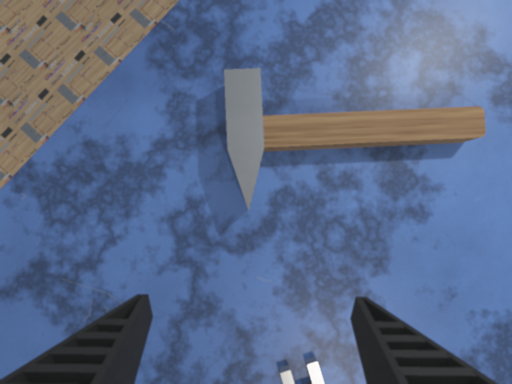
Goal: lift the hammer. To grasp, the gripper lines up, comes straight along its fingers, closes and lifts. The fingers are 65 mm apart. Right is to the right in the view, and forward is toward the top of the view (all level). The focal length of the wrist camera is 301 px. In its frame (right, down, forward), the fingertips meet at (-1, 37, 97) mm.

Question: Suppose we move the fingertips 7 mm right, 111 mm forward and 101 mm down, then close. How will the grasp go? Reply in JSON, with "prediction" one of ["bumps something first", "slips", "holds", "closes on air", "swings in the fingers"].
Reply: {"prediction": "closes on air"}
